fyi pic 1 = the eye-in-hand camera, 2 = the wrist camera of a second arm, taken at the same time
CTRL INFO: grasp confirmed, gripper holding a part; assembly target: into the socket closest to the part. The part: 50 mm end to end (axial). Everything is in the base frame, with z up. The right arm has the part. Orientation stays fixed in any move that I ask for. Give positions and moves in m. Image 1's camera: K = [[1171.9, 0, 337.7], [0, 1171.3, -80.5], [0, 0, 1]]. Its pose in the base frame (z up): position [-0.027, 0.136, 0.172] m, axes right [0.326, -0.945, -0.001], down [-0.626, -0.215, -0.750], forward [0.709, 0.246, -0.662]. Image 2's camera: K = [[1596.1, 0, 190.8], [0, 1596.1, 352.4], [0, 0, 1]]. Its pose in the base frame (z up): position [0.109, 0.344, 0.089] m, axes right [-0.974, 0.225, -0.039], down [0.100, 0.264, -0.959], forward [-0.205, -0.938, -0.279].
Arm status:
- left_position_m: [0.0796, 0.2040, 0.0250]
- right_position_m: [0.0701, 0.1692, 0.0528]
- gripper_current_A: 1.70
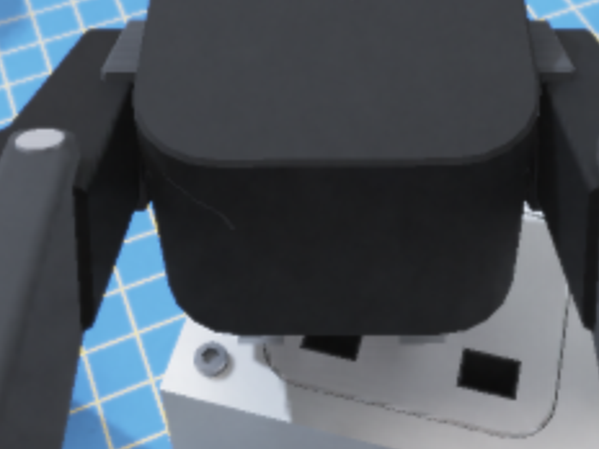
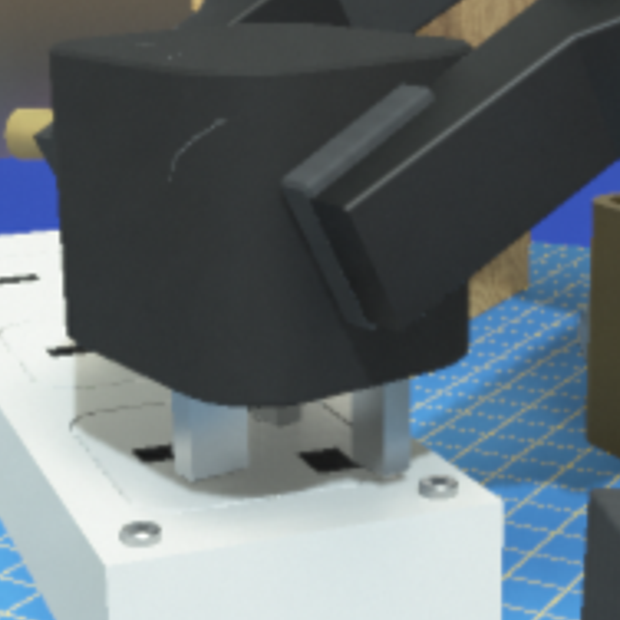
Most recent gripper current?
1.70 A

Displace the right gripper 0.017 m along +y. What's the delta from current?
[0.0000, 0.0170, 0.0000]
